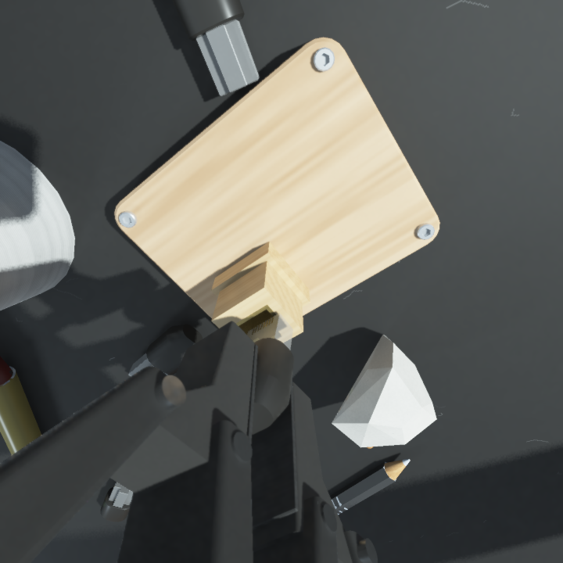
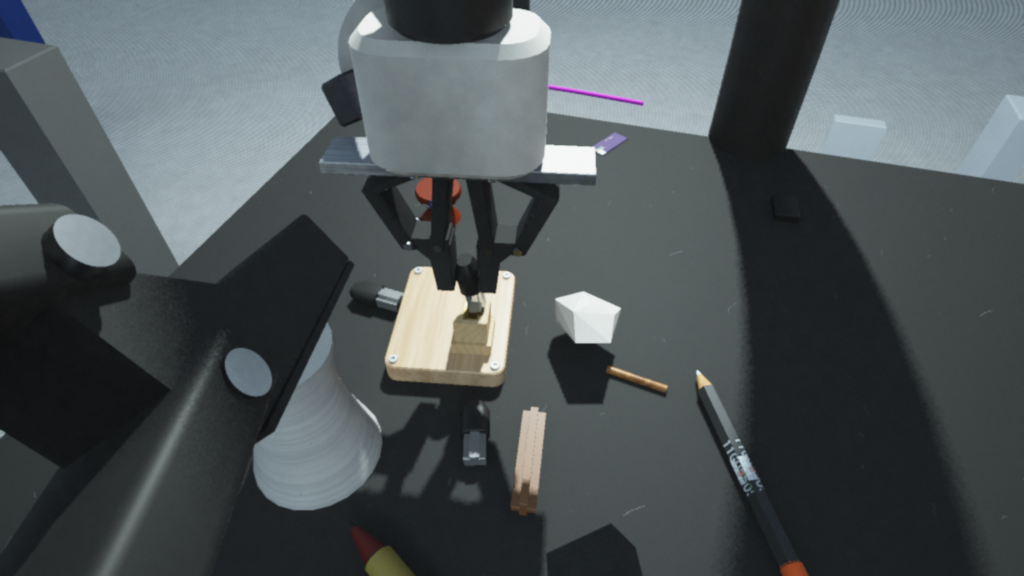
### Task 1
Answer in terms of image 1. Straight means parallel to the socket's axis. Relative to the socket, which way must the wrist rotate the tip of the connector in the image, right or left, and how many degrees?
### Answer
Left, 5 degrees
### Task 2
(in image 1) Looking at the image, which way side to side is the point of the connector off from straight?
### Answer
Right
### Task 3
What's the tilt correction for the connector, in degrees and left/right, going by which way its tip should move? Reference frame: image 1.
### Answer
5° left
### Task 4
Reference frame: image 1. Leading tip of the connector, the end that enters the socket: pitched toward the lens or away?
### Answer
Away
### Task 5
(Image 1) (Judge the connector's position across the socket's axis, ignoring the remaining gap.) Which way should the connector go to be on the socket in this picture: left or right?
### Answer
left
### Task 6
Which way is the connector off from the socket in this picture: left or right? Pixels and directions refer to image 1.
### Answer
right
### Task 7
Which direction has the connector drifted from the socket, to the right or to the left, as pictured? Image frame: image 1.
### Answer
It has drifted to the right.
